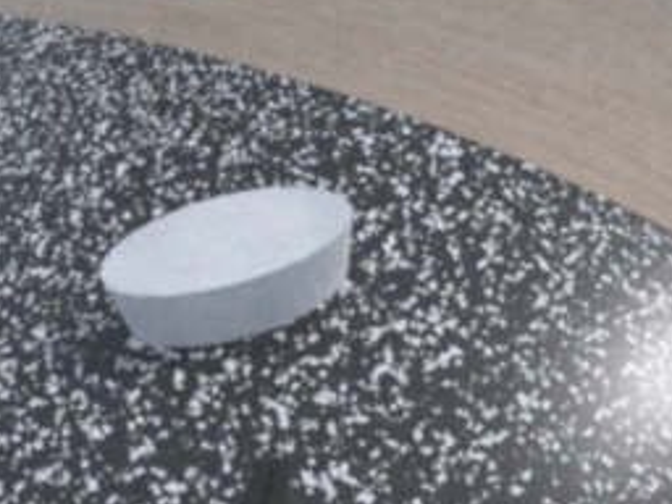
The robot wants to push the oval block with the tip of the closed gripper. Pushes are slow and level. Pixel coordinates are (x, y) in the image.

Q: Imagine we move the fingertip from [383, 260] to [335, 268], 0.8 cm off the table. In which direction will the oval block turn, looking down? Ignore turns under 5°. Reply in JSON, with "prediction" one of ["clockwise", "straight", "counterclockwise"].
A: {"prediction": "straight"}
